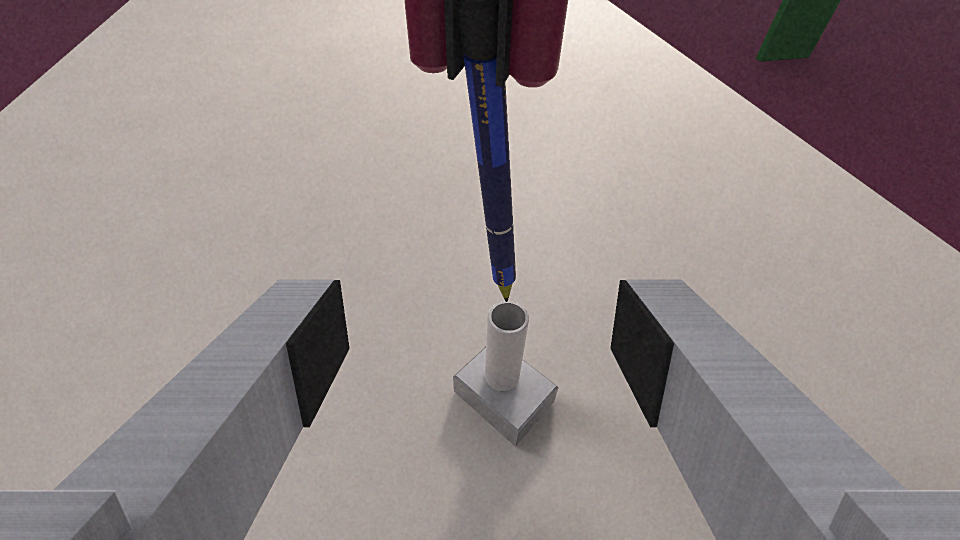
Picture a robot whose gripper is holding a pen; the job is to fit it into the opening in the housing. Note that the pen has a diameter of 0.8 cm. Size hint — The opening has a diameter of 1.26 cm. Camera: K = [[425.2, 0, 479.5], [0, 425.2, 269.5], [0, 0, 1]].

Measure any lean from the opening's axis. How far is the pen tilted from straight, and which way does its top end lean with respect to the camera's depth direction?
8 degrees, top end toward the camera
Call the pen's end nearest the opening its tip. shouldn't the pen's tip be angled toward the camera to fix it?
yes
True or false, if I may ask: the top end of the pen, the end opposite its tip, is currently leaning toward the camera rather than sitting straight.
True
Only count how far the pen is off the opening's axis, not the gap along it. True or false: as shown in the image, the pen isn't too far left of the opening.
False
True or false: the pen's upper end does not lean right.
true
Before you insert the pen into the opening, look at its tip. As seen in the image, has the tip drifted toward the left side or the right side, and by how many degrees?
The right side, 6 degrees
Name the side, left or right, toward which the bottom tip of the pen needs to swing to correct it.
left
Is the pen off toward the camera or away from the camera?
away from the camera
